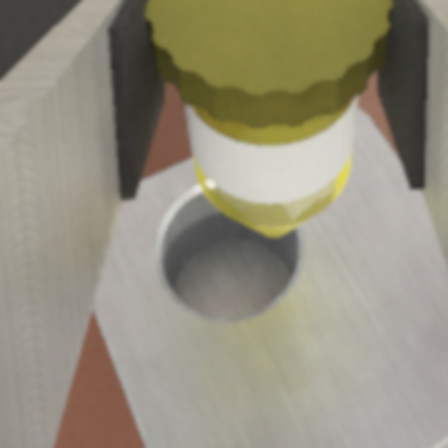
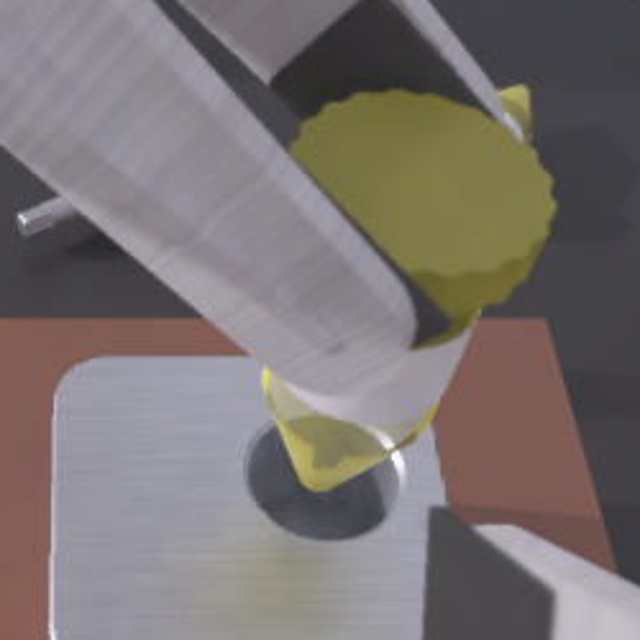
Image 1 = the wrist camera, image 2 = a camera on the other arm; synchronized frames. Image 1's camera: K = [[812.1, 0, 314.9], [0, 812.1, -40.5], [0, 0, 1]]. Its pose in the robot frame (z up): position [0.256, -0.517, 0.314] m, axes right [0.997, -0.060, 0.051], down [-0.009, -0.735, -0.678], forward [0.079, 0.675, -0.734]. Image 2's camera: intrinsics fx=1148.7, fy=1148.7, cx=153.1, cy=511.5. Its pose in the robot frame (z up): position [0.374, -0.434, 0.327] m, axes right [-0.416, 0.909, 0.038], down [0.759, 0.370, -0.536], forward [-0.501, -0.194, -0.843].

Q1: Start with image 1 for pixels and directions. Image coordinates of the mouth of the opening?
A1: (230, 245)
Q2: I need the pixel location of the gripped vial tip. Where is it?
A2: (274, 220)
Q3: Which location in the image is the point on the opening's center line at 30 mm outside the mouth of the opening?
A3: (226, 171)
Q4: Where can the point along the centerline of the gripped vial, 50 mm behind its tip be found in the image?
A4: (271, 59)
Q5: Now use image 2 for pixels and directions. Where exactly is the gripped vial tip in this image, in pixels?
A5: (317, 475)
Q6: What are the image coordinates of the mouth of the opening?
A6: (324, 472)
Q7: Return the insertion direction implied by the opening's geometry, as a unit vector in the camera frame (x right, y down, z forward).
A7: [-0.04, 0.54, 0.84]
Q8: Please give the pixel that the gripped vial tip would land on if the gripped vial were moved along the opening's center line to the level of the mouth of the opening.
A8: (308, 508)
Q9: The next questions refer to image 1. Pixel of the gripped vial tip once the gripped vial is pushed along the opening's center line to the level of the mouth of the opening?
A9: (273, 243)
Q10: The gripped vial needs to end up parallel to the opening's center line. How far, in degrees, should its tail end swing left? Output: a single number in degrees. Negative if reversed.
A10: -1
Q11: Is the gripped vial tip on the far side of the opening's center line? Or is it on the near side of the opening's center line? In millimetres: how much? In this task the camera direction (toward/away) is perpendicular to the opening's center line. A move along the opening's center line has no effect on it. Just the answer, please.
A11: 0.0 mm
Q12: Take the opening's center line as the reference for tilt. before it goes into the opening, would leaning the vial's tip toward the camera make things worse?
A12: yes
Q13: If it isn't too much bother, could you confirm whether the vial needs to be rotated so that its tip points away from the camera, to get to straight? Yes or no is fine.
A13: Yes
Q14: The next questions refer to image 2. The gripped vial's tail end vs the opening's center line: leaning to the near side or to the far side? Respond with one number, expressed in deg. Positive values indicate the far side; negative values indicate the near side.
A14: 1
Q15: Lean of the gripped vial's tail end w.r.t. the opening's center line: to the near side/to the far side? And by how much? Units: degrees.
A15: far side, 1 degree
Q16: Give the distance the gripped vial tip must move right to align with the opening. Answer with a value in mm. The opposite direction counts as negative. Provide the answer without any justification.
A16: 1.0
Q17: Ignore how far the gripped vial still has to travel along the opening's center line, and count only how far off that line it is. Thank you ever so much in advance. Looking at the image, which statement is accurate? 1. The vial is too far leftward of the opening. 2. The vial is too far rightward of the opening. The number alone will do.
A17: 1
